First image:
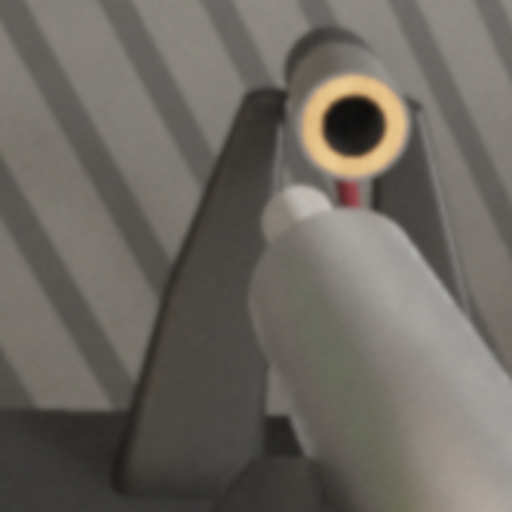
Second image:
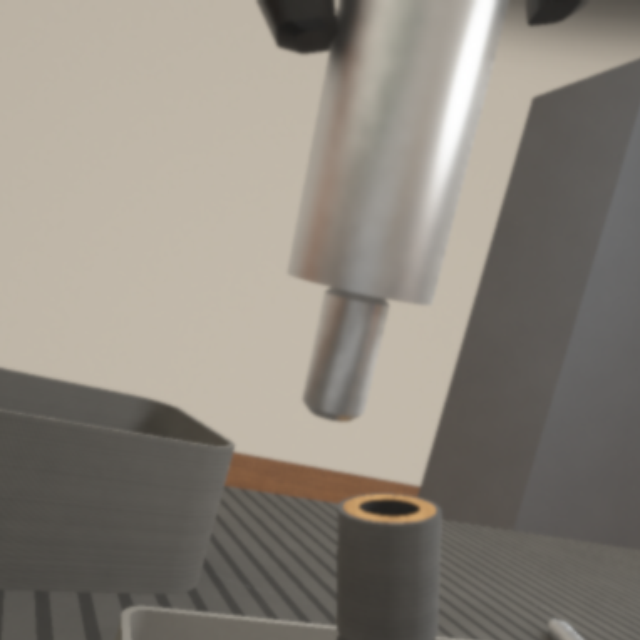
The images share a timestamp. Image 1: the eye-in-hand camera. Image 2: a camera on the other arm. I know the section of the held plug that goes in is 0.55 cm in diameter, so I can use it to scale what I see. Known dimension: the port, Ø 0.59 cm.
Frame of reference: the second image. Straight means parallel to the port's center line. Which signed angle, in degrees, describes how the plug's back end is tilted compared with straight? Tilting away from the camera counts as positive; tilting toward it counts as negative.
-7°

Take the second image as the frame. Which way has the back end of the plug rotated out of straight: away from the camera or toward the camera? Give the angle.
Toward the camera, 7°

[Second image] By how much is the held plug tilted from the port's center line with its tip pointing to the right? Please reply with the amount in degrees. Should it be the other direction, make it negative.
-12

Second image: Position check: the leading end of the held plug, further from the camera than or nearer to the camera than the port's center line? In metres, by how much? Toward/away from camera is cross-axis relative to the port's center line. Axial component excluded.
Nearer, 0.0048 m
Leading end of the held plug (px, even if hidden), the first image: (293, 213)
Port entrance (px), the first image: (353, 125)
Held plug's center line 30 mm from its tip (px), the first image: (438, 475)
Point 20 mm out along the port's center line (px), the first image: (387, 202)
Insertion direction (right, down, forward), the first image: [-0.07, -0.14, 0.99]
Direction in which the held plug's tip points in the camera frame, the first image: [-0.27, -0.27, 0.93]
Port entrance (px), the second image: (389, 507)
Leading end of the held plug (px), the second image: (331, 414)
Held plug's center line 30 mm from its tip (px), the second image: (415, 34)
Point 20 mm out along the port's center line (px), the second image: (394, 296)
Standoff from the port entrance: 0.0097 m
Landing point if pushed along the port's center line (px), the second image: (329, 521)
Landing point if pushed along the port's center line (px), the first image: (287, 175)
